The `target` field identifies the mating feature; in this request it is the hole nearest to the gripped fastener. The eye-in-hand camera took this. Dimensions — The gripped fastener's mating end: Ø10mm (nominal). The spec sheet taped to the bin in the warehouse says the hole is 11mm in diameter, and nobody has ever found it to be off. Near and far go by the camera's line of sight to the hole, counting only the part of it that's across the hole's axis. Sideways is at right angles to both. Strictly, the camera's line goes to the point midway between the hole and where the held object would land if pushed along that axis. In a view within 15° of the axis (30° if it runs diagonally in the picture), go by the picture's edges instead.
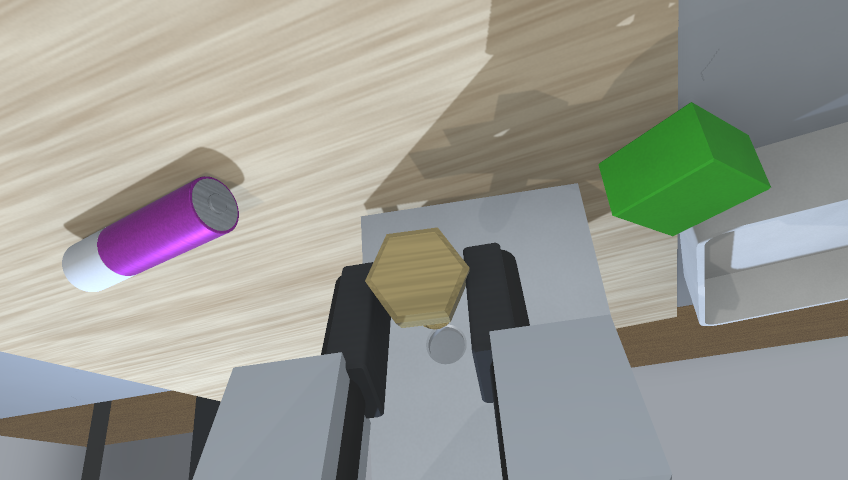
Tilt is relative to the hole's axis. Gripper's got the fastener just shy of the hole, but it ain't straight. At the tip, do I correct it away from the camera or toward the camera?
Toward
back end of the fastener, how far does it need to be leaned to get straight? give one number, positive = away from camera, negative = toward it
+13°
